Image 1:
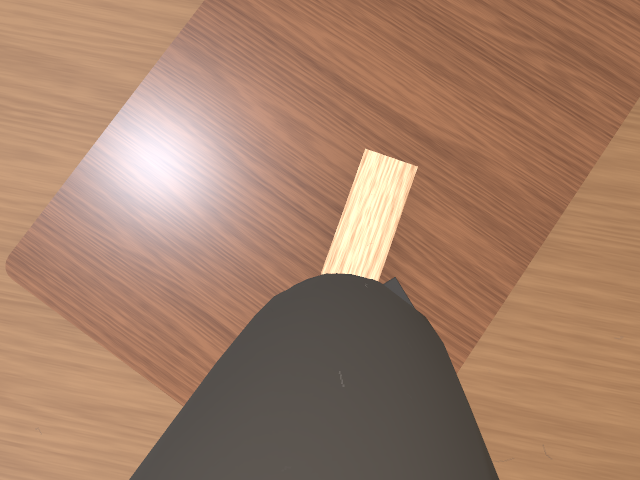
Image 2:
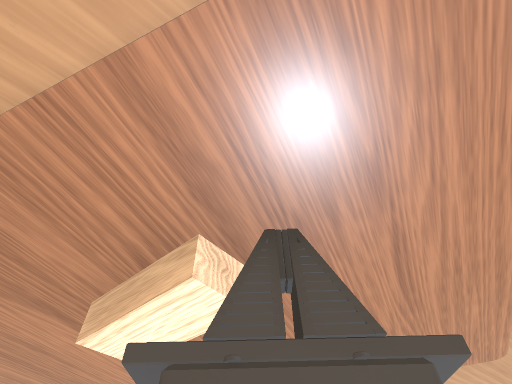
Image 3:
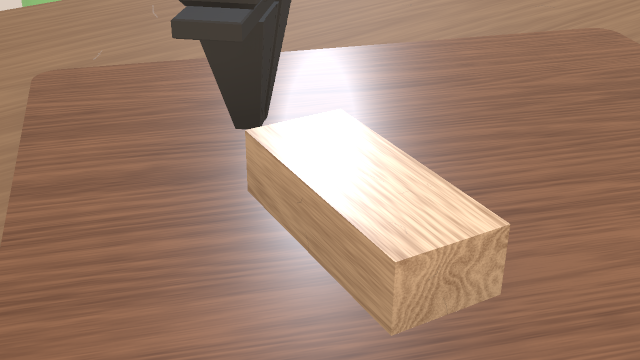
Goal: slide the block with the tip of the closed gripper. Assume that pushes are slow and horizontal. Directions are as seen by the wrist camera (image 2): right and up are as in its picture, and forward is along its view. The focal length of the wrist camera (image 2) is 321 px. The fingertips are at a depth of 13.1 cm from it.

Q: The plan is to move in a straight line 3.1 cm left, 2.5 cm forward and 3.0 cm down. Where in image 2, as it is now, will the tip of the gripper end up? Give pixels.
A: (213, 291)

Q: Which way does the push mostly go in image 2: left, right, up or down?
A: left

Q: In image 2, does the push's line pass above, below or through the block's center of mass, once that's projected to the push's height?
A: Below it

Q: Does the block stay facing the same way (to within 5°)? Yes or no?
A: No
